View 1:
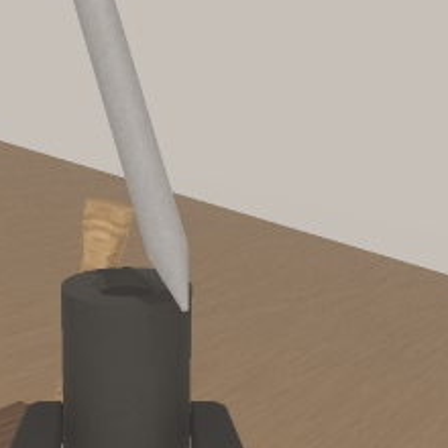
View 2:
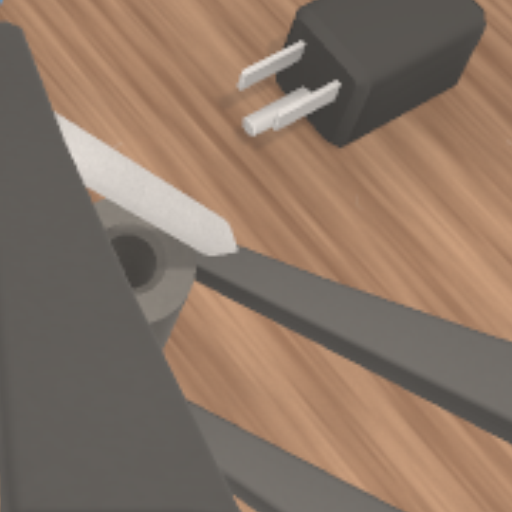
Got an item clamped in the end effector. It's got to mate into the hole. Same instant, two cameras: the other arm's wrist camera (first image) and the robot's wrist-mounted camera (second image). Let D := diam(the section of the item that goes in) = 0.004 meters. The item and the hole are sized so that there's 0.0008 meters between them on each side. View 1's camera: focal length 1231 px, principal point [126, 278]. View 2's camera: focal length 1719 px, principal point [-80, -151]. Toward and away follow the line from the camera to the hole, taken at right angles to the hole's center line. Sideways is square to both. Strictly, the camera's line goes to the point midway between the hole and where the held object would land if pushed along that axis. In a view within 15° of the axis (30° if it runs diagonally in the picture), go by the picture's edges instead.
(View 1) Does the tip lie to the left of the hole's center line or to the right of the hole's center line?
right
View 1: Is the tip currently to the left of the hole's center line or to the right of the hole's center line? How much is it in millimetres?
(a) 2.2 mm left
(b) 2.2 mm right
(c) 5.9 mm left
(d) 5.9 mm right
d
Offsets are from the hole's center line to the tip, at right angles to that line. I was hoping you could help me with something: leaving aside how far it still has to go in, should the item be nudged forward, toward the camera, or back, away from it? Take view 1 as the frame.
back
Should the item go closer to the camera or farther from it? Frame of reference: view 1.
Farther
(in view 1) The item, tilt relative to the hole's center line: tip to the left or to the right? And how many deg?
right, 16°
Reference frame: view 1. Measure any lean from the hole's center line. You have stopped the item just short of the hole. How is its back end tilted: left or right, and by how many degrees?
Left, 16°
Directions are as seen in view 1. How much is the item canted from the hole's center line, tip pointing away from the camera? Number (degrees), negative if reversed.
-27
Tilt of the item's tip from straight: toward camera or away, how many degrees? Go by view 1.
Toward, 27°
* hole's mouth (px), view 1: [126, 285]
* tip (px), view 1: [185, 310]
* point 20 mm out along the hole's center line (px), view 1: [126, 90]
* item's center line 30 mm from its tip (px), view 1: [101, 24]
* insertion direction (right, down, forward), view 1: [0.00, 0.96, 0.29]
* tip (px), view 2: [235, 249]
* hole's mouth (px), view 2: [129, 258]
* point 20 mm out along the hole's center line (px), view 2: [152, 191]
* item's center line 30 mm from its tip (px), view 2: [108, 172]
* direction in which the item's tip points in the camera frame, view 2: [0.51, 0.40, 0.76]
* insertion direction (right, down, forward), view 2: [0.00, 0.51, 0.86]
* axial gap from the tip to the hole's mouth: 0.3 mm
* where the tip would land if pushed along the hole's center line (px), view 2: [234, 250]
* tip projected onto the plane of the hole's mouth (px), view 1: [185, 313]
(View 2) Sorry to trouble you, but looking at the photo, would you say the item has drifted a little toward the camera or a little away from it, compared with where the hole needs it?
away
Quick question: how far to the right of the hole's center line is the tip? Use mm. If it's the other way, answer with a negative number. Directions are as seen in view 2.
+9.3
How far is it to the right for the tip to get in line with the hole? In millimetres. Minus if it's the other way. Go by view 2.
-9.3
